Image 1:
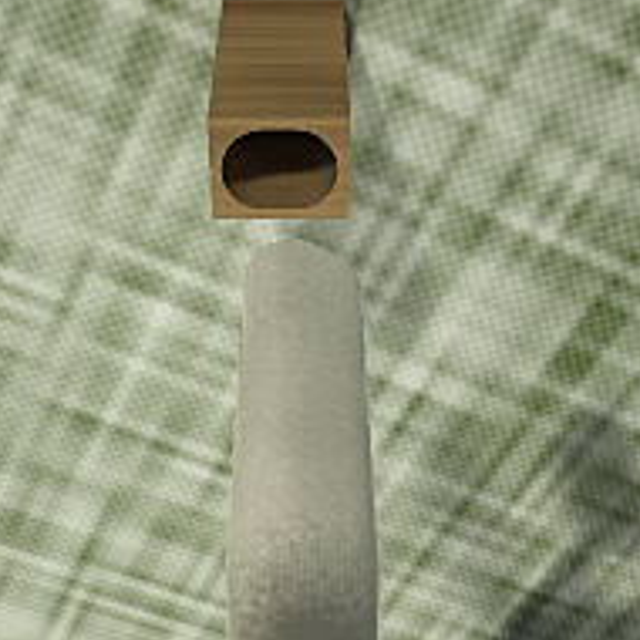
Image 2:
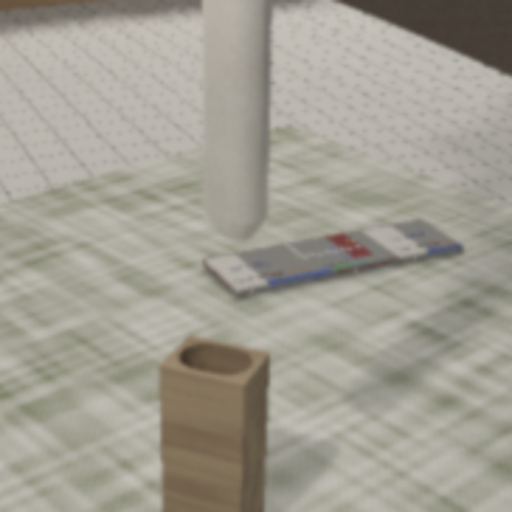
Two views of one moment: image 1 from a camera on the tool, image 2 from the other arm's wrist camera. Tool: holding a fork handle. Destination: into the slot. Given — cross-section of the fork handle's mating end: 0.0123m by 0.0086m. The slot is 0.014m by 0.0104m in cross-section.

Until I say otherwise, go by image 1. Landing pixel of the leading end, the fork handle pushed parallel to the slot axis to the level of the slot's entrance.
(303, 155)

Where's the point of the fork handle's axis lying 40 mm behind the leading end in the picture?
(303, 518)

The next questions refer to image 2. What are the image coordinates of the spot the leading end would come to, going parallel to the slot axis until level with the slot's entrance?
(233, 357)

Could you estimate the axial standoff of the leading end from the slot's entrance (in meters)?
0.0249 m

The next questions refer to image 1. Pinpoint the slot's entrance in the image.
(279, 170)

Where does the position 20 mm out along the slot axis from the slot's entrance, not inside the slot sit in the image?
(277, 256)

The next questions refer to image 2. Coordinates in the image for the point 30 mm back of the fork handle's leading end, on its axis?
(237, 65)

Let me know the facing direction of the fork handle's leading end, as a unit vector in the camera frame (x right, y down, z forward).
[0.02, 0.85, 0.53]

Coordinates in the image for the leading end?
(235, 232)

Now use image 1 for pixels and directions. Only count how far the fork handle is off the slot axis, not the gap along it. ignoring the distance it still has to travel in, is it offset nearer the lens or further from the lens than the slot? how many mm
nearer the lens, 2.0 mm

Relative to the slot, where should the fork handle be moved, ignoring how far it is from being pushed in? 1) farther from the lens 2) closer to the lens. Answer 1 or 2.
1

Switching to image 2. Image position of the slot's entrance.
(215, 358)

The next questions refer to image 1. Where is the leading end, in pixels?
(303, 264)

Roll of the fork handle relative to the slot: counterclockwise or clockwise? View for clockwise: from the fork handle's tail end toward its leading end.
clockwise

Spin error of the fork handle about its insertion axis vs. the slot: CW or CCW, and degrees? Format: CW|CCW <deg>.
CW 25.7

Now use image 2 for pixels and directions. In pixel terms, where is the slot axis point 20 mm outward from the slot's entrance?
(215, 259)
